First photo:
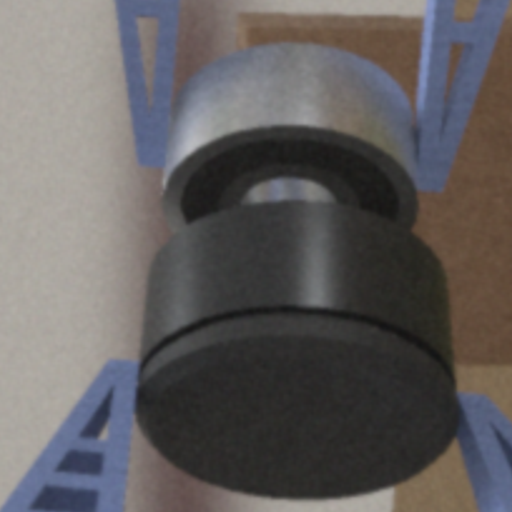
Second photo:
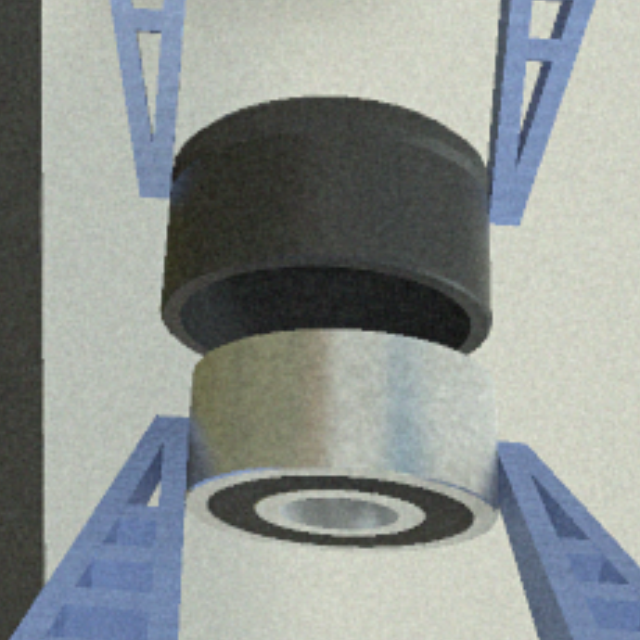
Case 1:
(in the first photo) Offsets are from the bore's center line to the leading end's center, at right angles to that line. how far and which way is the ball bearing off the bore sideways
1 mm left

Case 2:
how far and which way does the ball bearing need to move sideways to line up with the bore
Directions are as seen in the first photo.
1 mm right

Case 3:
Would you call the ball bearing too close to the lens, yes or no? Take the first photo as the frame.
Yes
